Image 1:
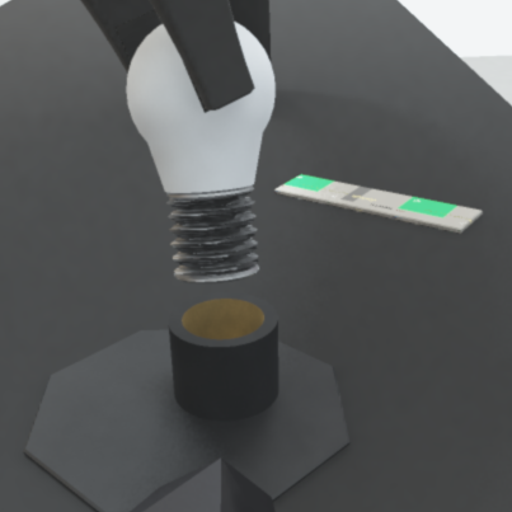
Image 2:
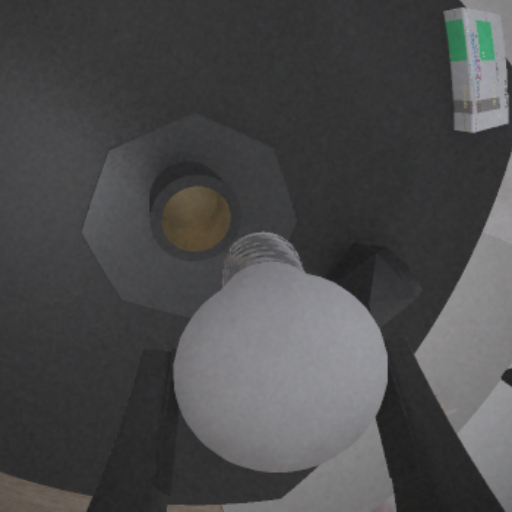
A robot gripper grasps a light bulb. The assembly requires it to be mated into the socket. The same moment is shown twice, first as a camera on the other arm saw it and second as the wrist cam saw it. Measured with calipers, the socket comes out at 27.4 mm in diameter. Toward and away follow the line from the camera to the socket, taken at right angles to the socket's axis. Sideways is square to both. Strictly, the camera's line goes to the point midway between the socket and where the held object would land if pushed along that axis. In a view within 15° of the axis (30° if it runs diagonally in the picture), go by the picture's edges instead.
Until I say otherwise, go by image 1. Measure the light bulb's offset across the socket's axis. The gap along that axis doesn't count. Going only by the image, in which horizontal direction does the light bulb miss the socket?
Leftward
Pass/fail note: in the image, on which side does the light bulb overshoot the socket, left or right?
Left
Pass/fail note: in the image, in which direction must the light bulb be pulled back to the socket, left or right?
Right
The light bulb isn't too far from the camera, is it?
No, it isn't.
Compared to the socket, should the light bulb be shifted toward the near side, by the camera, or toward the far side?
Toward the far side, 19.7 mm.
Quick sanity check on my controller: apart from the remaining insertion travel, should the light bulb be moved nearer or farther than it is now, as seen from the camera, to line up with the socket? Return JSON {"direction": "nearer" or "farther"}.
{"direction": "farther"}
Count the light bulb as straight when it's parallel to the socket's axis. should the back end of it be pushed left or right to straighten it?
right
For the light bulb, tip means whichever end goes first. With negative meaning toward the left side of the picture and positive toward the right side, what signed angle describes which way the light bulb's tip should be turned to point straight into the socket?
-2°
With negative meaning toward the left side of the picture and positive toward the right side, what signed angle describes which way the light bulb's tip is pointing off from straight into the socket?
+2°
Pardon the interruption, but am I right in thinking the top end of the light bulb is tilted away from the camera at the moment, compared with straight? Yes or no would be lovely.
Yes
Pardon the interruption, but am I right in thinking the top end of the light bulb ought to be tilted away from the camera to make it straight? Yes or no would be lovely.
No
